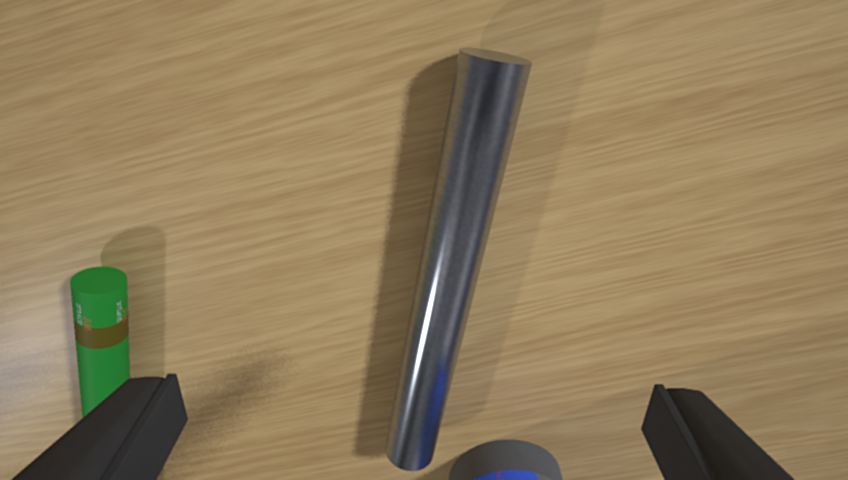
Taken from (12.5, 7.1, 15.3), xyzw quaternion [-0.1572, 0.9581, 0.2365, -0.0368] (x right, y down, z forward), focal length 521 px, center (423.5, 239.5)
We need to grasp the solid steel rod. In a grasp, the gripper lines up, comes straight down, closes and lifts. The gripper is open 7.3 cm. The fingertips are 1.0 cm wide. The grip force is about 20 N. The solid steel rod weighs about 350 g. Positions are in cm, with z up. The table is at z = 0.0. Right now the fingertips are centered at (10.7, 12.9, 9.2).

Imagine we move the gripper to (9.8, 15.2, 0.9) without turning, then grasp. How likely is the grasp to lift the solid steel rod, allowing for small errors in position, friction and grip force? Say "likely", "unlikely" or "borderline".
borderline

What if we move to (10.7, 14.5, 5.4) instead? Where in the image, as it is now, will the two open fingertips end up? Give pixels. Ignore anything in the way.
(242, 326) and (549, 333)

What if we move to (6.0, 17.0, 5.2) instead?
(401, 435) and (666, 440)

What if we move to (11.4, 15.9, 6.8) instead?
(183, 403) and (509, 410)
